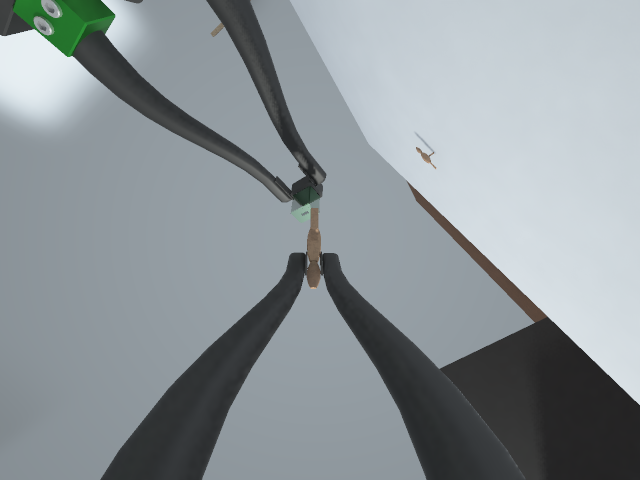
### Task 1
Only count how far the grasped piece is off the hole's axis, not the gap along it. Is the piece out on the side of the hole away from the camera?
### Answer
No

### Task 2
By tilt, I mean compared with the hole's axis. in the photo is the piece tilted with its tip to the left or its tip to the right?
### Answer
left

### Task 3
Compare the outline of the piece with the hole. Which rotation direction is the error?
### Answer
Clockwise

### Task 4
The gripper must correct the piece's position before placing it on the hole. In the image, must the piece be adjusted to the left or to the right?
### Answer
To the left

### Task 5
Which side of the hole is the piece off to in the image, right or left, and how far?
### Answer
Right, 4.8 mm

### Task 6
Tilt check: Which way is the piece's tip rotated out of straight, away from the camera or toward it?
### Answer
The tip is rotated 6° toward the camera.

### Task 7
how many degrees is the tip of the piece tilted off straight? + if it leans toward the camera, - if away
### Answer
+6°
